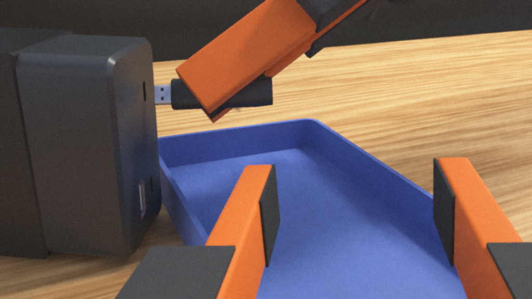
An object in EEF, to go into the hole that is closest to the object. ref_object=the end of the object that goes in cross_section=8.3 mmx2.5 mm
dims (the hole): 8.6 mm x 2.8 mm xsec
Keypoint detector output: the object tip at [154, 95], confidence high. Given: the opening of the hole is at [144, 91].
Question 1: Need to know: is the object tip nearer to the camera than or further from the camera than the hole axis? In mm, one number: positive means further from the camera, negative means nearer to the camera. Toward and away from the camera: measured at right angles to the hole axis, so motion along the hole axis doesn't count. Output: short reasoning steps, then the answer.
Tip at [154, 95], hole at [144, 91]
Gap along the axis ≈ 4.1 mm
Pushed straight in, it lands at [144, 94]
Its miss has a component of 0.1 px further from the camera
Scale that way ≈ 0.85 px/mm
Offset = 0.1 / 0.85 = 0.1 mm
=> 0.1
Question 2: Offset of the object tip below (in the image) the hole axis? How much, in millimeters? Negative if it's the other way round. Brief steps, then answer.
Tip at [154, 95], hole at [144, 91]
Gap along the axis ≈ 4.1 mm
Pushed straight in, it lands at [144, 94]
Its miss has a component of 3.1 px toward the bottom of the picture
Scale that way ≈ 2.53 px/mm
Offset = 3.1 / 2.53 = 1.2 mm
=> 1.2
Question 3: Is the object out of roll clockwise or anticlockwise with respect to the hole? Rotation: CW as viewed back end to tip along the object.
clockwise
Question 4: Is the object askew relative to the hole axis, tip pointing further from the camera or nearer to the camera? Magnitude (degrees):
7 deg nearer
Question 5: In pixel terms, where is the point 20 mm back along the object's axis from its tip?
[204, 93]
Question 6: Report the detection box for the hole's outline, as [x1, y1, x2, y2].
[142, 80, 146, 101]
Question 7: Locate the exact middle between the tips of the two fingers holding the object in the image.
[195, 97]
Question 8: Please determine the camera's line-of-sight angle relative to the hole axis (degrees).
71
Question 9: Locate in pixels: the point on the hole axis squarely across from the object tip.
[154, 92]
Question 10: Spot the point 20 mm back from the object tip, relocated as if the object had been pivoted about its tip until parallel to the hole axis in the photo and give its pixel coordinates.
[203, 97]
